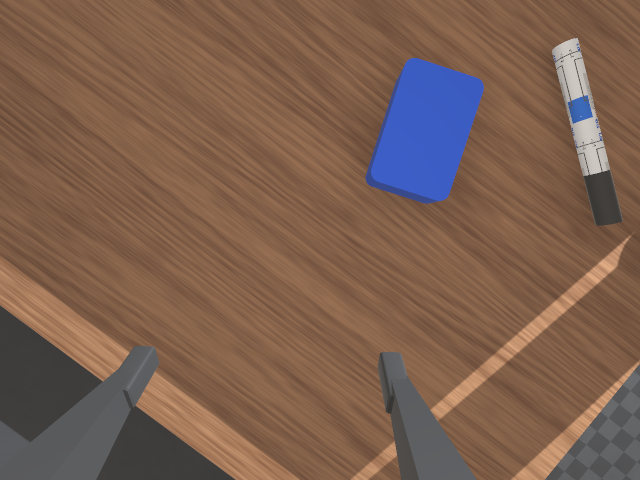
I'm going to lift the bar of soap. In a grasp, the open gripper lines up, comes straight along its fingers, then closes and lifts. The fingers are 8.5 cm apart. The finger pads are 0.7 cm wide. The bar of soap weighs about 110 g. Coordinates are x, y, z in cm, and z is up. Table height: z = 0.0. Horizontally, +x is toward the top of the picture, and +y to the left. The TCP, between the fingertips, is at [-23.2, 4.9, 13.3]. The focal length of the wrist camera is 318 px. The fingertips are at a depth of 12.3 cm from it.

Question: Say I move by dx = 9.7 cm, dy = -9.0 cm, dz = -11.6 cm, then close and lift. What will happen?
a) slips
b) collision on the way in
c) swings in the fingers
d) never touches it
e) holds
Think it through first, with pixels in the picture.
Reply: Open fingertips: [357, 163] and [471, 166]
Their height above the table: 1.6 cm
Way in: clear.
The fingers overlap it by 1.3 cm from their tips.
Width at the pads: 6.2 cm
Once gripped, the pads press on it about 5° from head-on.
Weight: about 110 g
Center of mass: [421, 135]
The pads can hold that.
Answer: e

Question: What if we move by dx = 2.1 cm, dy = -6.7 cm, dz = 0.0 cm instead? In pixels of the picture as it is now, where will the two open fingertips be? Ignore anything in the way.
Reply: [333, 300] and [553, 305]

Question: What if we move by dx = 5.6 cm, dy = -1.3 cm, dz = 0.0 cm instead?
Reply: [189, 208] and [413, 214]

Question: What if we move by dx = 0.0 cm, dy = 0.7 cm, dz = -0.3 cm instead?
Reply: [143, 351] and [358, 356]

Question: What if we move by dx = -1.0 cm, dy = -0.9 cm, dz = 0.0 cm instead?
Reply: [180, 379] and [400, 384]

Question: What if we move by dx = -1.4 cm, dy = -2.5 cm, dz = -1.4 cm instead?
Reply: [233, 375] and [431, 380]

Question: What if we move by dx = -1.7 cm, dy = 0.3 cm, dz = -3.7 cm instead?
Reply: [188, 360] and [357, 364]
